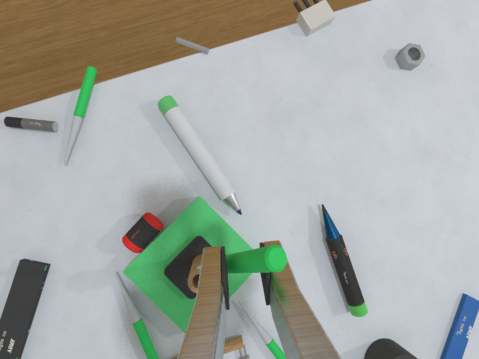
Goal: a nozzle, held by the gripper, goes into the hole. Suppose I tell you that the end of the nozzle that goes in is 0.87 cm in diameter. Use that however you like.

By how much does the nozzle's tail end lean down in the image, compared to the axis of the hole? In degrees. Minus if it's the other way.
-14
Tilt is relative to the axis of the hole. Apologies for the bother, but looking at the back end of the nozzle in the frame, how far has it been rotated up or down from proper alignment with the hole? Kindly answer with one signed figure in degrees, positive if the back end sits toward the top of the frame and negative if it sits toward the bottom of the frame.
+14°
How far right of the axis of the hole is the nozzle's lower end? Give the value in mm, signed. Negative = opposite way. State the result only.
-1
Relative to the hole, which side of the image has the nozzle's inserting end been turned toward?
Left
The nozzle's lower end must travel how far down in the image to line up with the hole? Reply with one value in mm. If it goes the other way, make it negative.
13
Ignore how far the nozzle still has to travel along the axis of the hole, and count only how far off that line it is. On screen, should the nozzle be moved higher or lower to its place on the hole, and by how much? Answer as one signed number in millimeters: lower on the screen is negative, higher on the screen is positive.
-13 mm
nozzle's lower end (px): (197, 267)
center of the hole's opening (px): (199, 281)
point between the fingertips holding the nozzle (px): (242, 258)
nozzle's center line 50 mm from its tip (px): (222, 264)
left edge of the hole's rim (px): (192, 281)
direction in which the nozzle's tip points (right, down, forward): [-0.40, 0.33, 0.85]
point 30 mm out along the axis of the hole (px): (197, 296)
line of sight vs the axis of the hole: 16 degrees
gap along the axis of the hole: 11 mm
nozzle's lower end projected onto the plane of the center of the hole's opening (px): (198, 263)
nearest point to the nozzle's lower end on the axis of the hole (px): (199, 286)
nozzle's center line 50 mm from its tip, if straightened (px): (193, 291)
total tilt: 23 degrees
